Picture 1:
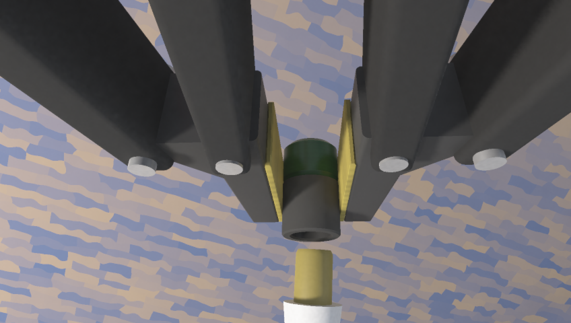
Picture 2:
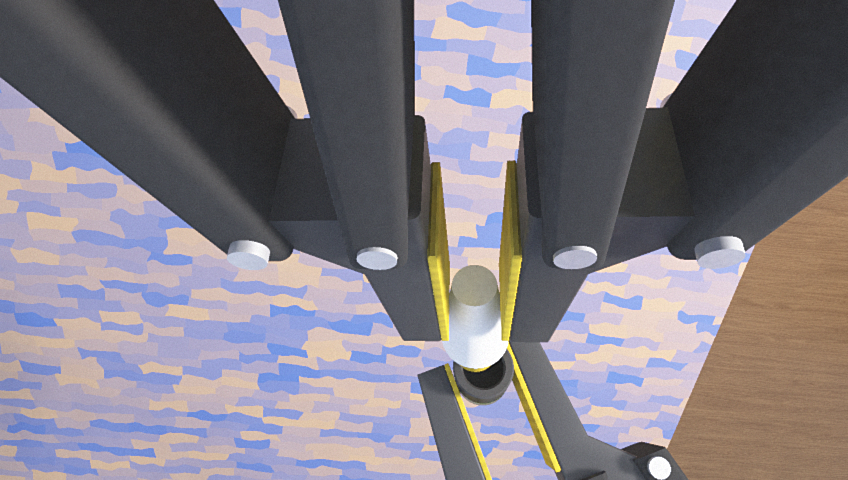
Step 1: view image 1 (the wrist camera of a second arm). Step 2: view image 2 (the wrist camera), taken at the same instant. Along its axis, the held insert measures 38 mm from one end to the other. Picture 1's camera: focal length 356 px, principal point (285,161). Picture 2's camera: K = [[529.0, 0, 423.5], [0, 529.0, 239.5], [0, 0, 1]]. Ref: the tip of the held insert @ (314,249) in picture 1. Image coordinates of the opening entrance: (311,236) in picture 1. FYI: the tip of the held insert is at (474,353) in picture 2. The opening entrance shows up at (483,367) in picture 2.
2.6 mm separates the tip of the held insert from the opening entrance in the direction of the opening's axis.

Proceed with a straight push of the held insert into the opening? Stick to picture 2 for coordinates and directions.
Not yet. Swing the held insert's rear end 8° down in the image, pivoting on its leading end. Shift the held insert 1.8 mm right and 2.8 mm down in the image. Then guide it straight in.
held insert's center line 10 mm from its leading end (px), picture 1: (313,292)
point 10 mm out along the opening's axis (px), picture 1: (311,279)
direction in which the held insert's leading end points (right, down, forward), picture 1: [0.06, -0.96, 0.27]
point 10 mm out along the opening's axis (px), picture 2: (484,360)
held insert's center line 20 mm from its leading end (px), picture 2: (474,322)
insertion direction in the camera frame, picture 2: [0.09, 0.36, 0.93]
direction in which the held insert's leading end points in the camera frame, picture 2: [0.09, 0.49, 0.87]
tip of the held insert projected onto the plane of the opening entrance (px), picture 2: (474,355)
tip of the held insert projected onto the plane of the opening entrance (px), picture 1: (314,239)

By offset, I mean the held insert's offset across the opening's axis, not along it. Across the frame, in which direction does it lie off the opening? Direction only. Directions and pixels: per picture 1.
right

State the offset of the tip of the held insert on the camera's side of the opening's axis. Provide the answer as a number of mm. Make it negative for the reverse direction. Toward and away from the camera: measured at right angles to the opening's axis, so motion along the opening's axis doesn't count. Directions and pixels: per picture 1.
-3.2
